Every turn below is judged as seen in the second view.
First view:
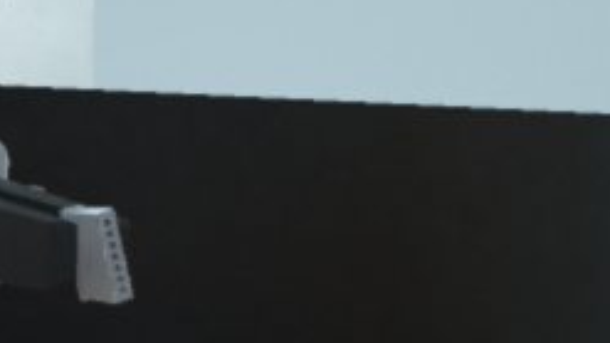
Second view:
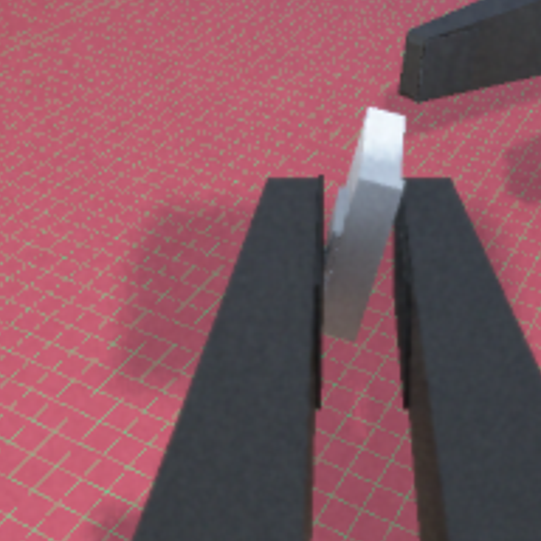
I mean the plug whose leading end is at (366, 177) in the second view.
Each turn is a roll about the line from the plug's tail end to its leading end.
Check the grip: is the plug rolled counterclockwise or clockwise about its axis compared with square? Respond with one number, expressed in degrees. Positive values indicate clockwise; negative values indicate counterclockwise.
14
